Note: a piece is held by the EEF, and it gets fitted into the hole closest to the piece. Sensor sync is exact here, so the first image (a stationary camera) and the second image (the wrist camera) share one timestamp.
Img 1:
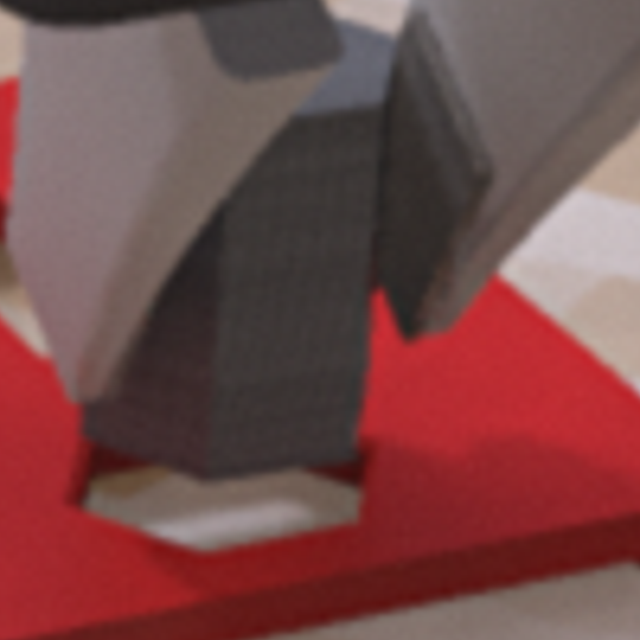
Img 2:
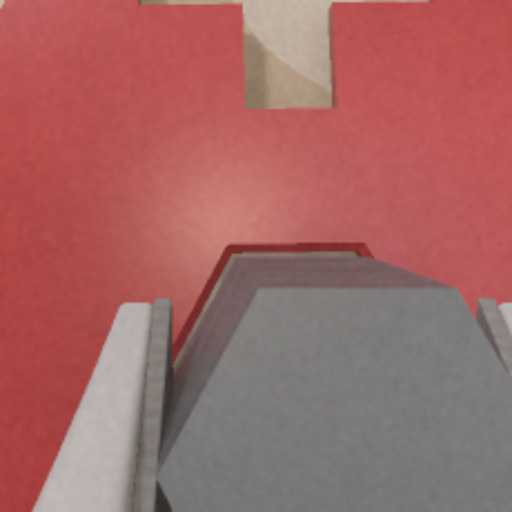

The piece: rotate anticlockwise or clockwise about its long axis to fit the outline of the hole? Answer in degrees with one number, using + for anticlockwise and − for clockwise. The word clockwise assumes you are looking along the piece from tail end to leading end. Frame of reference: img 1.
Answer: 1
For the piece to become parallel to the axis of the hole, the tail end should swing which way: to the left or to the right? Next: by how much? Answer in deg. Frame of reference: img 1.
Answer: 2° left
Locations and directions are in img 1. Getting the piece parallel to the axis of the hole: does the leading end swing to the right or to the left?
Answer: Right
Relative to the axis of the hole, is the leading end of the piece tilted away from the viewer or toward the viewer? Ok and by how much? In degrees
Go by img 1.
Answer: 1° away
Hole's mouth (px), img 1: [222, 471]
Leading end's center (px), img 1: [223, 411]
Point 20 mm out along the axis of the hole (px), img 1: [227, 266]
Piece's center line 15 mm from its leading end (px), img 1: [234, 258]
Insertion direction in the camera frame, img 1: [0.06, 0.86, 0.51]
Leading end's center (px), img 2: [304, 379]
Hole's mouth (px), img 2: [300, 370]
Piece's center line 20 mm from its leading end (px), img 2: [333, 426]
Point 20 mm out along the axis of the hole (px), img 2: [318, 404]
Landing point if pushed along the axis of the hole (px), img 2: [300, 370]
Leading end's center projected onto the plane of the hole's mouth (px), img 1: [222, 471]
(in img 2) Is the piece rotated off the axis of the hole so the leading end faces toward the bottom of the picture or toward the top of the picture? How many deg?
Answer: 2° up
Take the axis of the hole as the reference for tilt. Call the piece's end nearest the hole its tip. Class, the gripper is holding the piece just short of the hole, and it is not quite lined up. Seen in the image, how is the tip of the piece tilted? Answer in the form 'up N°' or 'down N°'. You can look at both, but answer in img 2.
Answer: up 2°
